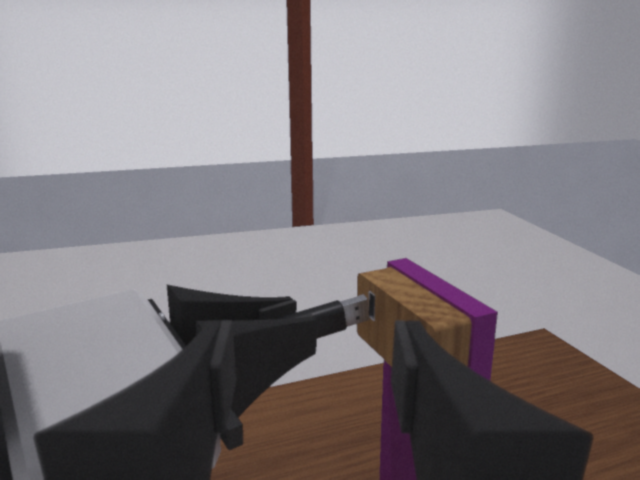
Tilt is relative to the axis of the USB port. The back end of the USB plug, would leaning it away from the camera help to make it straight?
No
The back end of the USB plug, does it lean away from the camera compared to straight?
Yes
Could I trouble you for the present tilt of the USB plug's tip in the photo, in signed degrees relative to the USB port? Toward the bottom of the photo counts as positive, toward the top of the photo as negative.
-5°
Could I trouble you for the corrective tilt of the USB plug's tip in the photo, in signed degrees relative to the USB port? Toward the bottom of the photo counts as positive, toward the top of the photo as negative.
+5°
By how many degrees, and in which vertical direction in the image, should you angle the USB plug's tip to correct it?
5° down
